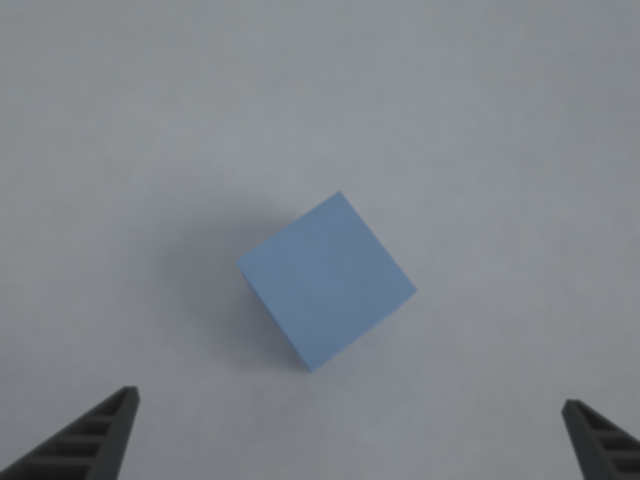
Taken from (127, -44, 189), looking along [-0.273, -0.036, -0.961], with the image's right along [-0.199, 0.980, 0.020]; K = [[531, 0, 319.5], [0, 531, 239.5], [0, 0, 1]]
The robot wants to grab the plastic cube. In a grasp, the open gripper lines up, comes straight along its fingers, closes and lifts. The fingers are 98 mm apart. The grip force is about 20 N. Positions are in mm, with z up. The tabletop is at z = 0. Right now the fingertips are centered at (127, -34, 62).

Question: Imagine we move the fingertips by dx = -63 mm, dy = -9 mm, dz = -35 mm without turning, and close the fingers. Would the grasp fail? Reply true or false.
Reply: true
